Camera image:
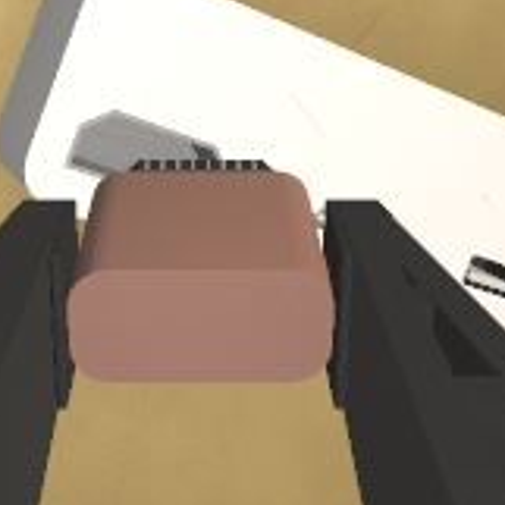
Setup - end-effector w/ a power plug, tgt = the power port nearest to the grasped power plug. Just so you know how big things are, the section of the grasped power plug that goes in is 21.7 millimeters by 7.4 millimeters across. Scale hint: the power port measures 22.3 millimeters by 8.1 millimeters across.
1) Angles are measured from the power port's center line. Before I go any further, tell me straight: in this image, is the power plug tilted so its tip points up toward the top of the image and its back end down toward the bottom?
Yes

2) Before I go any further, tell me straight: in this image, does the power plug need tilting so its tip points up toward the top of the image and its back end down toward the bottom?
No

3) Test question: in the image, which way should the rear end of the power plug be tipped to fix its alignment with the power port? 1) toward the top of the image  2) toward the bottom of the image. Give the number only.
1

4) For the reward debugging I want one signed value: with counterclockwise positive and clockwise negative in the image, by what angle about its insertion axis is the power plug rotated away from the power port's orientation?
24°

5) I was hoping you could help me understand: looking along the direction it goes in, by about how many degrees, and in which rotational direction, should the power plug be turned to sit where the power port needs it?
24° clockwise

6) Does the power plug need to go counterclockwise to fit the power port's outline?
No

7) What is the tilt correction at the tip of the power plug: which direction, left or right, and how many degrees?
Left, 21°

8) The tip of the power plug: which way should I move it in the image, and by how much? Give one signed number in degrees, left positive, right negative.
21°

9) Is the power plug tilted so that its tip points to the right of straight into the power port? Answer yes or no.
yes
